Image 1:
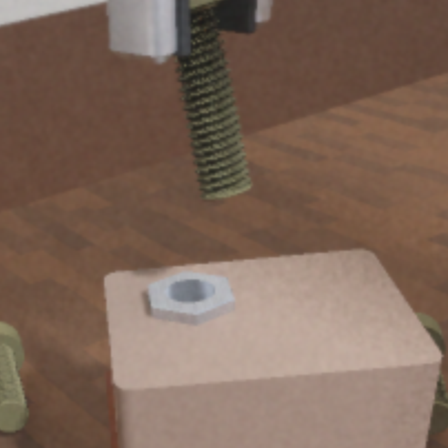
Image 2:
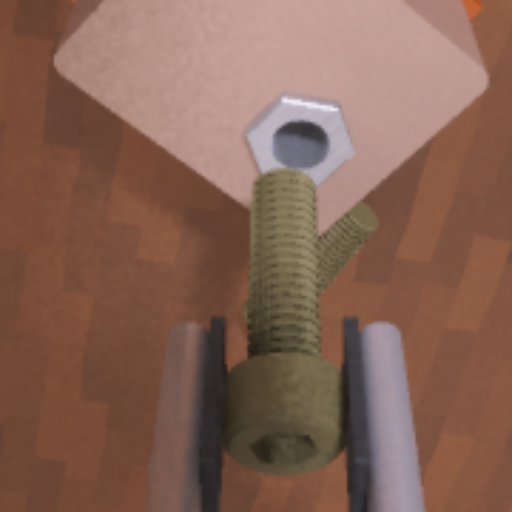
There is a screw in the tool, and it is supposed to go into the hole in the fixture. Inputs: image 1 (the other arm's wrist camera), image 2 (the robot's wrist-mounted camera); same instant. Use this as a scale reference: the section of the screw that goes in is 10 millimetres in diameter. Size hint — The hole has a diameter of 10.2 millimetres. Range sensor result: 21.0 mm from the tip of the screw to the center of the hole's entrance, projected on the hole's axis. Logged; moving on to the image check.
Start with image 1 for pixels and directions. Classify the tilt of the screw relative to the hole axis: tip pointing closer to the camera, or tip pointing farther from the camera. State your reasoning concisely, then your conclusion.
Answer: If it were straight, the screw would be seen about 69° from end-on
It's seen about 79° from end-on
Its rear end leans 79 - 69 = 10° farther from the camera, so its tip points closer to the camera
=> closer
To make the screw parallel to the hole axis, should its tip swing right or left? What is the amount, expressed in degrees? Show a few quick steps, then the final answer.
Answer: Tip at x=226, y=192
30 mm back along its center line: x=192, y=18
If it were straight, that would be at x=228, y=16
The difference has a component of 35.1 px left
At about 6.02 px/mm, that's 35.1 / 6.02 = 5.8 mm
Its rear end leans asin(5.8 / 30) = 11° that way, so its tip points right
=> left, 11°
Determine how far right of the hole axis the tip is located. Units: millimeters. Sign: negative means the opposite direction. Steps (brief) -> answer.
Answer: Tip at x=226, y=192, hole at x=190, y=290
Gap along the axis ≈ 21.0 mm
Pushed straight in, it lands at x=224, y=294
Its miss has a component of 34.5 px right
Scale that way ≈ 5.0 px/mm
Offset = 34.5 / 5.0 = 6.9 mm
=> 6.9
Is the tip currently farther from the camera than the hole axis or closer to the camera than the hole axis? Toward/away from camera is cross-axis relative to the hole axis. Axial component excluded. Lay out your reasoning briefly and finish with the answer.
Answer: Image 1: tip at x=226, y=192, hole at x=190, y=290
Image 2: tip at x=283, y=187, hole at x=300, y=145
Let g be the gap along the axis, d the offset away from image 1's camera, and s the offset to the right in image 1
s ≈ 6.9 mm
In image 1 it looks 17.6 mm out along the axis: 0.89 g + 0.45 d - 0.01 s = 17.6
In image 2 it looks -2.6 mm across the axis (right is positive): -0.78 d - 0.63 s = -2.6
Solving: g = 21.0 mm, d = -2.2 mm
=> closer
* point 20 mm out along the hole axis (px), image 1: x=188, y=195
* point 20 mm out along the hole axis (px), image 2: x=302, y=219
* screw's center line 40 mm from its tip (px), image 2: x=284, y=447
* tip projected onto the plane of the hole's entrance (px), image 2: x=283, y=112
